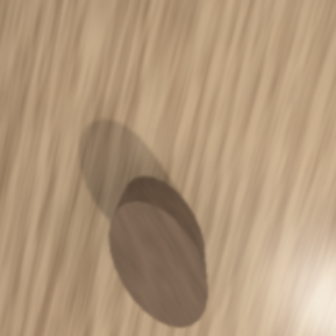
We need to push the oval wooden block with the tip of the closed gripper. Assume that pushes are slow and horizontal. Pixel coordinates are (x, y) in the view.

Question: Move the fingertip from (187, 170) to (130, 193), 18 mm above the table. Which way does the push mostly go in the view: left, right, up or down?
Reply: left

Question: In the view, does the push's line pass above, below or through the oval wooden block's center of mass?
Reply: Above it

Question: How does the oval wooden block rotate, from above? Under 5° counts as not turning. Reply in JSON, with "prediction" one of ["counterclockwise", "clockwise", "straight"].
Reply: {"prediction": "counterclockwise"}
